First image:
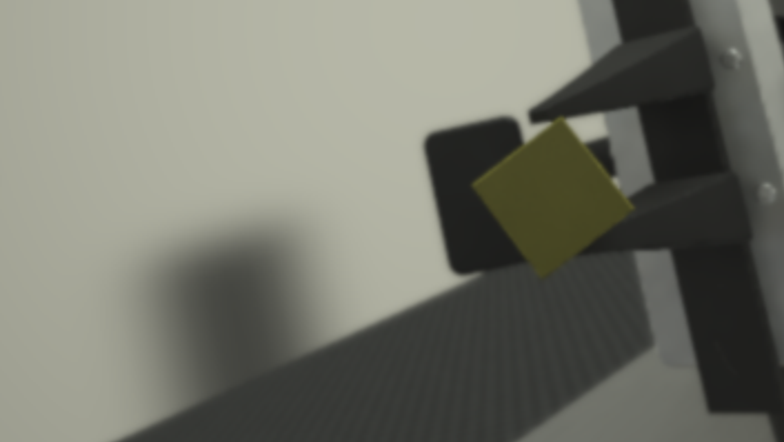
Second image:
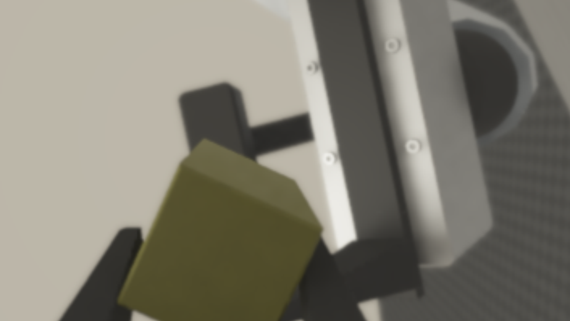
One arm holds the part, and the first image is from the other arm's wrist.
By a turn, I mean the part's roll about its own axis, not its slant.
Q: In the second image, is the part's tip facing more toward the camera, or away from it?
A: Away
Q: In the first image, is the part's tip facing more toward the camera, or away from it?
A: Toward
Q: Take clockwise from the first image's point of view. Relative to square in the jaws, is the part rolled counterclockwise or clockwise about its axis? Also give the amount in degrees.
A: Counterclockwise, 26°
